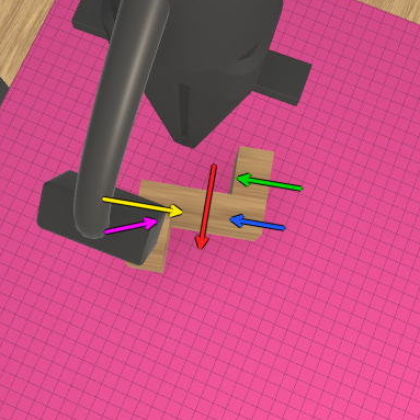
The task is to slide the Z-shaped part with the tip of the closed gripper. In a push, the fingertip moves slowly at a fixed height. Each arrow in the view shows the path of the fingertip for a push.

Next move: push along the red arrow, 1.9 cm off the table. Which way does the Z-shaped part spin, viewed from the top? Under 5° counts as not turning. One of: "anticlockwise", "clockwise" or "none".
clockwise
